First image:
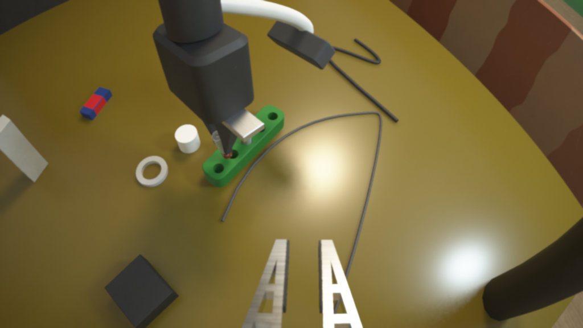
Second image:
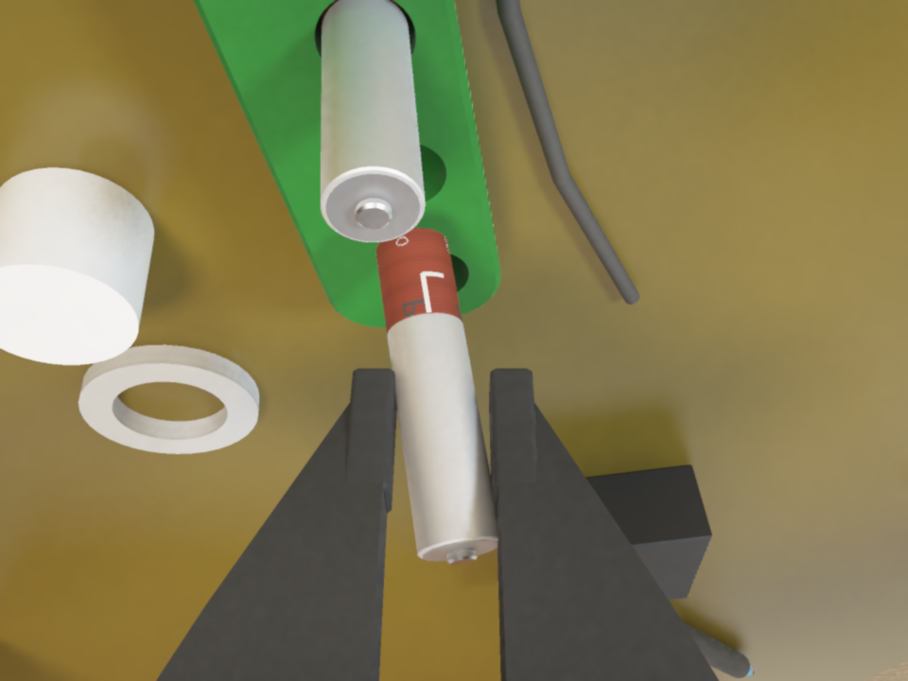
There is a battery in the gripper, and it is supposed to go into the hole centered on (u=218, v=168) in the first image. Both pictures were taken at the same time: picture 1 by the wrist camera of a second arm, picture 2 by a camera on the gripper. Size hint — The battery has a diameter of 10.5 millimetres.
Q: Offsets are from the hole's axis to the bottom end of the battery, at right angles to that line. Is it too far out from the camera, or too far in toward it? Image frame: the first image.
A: Too far out from the camera, 10 mm.

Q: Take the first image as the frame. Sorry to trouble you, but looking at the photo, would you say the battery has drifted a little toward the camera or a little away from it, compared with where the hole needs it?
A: away

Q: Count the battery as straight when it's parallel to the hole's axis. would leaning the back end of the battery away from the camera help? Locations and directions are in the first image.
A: yes

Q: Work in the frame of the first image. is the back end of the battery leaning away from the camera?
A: no

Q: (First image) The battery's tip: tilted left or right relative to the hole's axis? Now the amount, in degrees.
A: right, 8 deg

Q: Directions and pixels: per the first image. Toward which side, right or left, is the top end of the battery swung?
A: left
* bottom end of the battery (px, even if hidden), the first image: [227, 154]
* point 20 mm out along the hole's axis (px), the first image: [215, 157]
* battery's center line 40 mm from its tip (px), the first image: [218, 137]
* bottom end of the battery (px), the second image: [411, 246]
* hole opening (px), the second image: [432, 276]
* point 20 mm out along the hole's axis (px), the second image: [441, 377]
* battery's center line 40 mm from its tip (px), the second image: [455, 519]
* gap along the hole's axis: 7 mm
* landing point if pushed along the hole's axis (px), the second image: [408, 210]
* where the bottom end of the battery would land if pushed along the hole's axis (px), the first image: [228, 158]
